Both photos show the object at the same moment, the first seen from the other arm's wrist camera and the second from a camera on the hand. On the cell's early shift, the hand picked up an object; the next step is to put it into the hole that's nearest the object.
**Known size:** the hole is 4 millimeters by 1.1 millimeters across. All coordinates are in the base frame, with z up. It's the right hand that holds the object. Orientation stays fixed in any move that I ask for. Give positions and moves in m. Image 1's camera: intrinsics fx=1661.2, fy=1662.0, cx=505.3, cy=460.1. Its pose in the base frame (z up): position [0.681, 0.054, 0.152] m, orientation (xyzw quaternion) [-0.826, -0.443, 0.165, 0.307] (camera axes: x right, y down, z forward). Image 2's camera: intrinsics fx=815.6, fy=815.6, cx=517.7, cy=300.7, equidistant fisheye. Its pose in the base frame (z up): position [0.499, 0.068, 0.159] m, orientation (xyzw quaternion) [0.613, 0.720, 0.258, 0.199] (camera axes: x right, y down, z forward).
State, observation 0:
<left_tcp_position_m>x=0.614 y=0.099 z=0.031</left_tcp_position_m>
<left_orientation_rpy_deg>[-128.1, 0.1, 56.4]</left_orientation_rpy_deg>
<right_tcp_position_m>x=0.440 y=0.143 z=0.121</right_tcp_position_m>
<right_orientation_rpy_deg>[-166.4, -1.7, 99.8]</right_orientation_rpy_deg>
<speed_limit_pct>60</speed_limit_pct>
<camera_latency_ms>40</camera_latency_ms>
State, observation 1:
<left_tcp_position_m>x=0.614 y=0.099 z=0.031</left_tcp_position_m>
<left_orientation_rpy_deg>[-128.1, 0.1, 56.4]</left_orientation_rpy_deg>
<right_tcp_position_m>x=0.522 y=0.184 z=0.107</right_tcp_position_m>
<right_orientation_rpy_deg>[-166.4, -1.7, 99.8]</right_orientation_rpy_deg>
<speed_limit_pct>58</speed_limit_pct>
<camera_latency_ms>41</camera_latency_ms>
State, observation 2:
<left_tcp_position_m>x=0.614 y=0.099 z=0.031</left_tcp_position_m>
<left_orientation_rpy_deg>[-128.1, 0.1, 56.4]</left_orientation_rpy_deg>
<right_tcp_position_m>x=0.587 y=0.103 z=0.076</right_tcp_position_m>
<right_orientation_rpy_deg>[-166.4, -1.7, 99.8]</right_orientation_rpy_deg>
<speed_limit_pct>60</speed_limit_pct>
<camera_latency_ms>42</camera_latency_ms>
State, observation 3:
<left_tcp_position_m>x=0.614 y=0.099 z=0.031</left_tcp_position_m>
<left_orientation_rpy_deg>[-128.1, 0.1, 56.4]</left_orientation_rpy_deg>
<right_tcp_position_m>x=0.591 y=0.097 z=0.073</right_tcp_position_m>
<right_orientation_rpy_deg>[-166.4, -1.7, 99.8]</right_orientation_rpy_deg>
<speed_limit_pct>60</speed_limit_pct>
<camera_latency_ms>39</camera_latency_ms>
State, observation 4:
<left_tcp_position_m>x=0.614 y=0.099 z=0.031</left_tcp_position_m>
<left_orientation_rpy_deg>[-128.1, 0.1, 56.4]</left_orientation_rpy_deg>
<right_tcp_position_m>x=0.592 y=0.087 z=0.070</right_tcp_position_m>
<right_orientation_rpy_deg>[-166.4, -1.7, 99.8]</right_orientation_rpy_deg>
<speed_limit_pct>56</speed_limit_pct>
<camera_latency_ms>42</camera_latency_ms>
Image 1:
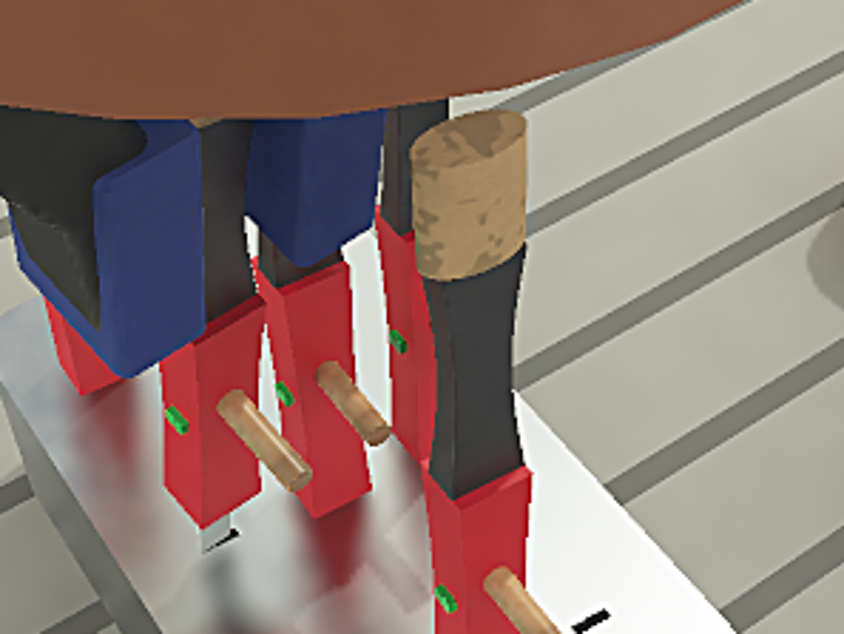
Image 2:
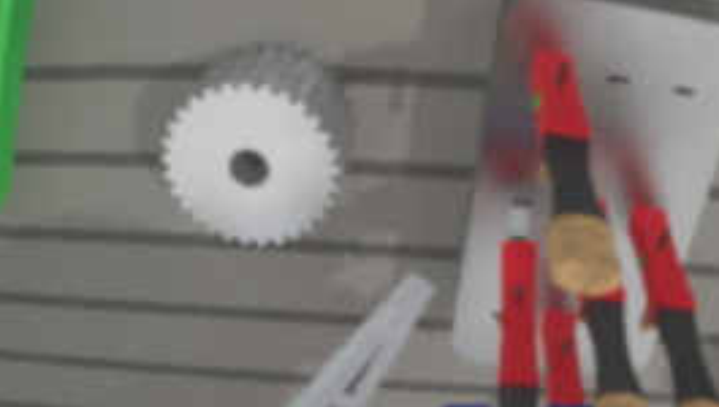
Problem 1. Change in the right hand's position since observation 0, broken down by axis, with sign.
x=0.152 y=-0.056 z=-0.051

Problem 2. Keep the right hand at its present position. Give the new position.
x=0.592 y=0.087 z=0.070
